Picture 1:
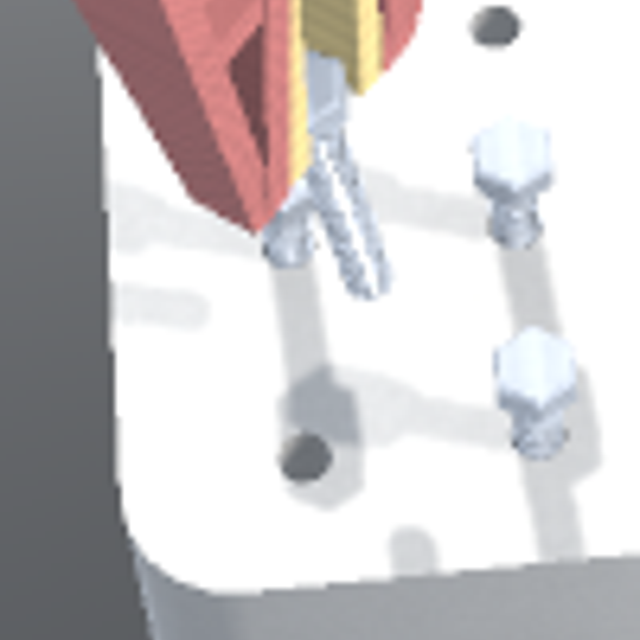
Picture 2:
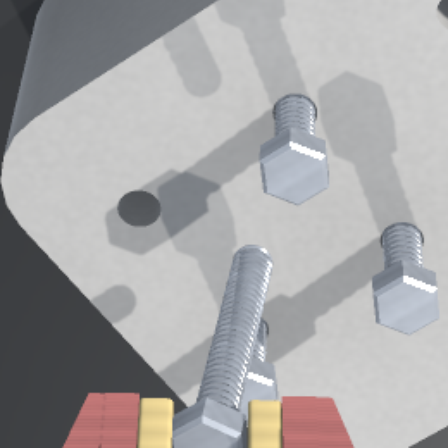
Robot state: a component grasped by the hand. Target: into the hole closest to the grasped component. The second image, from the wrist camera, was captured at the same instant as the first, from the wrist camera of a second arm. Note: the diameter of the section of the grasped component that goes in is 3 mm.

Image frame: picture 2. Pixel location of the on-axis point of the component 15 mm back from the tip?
[224, 377]

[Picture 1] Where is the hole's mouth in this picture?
[304, 457]

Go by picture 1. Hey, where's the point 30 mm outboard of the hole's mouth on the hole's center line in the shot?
[265, 194]

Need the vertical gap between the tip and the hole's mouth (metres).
0.007

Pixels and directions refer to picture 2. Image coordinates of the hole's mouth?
[139, 208]

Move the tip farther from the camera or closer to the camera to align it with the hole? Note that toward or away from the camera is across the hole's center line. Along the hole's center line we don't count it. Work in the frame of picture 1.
closer

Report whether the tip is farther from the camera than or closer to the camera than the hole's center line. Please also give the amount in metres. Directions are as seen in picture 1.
0.007 m farther

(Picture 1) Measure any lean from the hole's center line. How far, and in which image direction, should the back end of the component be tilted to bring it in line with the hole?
7° to the right

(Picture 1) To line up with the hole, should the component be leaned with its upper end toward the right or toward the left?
Its upper end should be leaned toward the right.

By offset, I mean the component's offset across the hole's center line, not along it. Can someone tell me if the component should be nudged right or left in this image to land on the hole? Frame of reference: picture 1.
It should be nudged left.

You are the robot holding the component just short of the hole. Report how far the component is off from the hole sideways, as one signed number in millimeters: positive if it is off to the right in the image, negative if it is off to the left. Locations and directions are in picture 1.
+5 mm

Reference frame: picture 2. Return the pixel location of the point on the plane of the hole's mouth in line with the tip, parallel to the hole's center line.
[255, 204]

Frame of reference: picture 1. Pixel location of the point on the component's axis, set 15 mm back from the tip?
[325, 158]

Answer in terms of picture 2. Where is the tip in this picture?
[253, 260]

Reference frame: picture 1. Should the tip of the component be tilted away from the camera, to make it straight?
No

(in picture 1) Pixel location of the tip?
[369, 279]

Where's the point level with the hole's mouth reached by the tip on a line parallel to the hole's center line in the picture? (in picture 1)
[376, 340]
